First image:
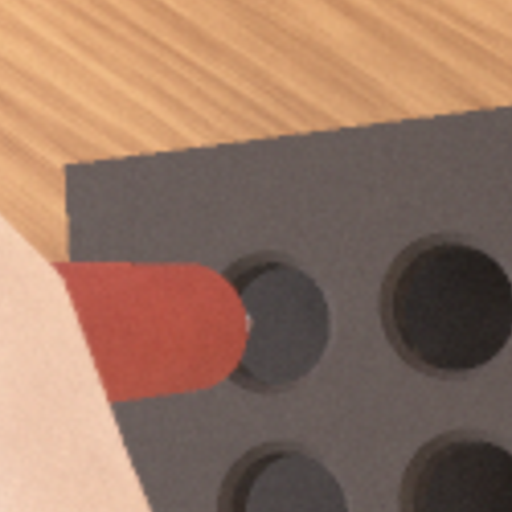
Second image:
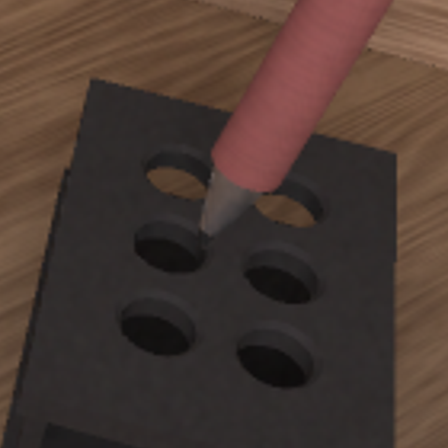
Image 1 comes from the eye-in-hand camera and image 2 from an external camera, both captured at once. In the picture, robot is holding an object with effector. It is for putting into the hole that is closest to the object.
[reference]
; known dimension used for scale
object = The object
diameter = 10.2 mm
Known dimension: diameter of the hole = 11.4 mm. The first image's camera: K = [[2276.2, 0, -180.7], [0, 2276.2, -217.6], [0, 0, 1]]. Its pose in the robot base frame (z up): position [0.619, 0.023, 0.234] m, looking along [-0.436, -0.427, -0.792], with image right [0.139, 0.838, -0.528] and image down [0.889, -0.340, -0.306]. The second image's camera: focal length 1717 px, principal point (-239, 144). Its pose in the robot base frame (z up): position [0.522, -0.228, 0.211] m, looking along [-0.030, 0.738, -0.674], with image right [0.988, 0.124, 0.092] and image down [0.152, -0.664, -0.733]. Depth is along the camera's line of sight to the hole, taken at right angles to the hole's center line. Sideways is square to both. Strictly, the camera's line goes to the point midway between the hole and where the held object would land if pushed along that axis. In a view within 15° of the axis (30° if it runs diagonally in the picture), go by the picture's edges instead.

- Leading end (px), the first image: (248, 322)
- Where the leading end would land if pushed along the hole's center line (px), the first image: (302, 339)
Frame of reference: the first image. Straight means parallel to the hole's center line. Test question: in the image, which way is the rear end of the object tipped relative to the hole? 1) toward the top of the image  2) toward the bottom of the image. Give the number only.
2
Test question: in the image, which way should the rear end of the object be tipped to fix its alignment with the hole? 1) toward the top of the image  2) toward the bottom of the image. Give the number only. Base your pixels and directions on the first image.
1
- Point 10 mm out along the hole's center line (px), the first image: (228, 308)
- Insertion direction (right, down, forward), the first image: [0.53, 0.31, 0.79]
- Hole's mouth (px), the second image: (159, 322)
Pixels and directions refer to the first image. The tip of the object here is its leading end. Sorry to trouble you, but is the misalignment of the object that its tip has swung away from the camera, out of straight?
Yes
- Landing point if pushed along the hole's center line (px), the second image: (174, 310)
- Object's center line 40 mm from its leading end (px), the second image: (324, 34)
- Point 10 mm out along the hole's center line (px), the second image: (177, 276)
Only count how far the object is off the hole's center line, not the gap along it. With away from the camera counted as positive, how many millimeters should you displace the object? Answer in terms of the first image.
3.6 mm
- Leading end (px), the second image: (198, 247)
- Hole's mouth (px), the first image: (268, 322)
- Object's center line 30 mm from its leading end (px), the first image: (129, 330)
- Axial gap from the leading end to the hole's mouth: 13.5 mm
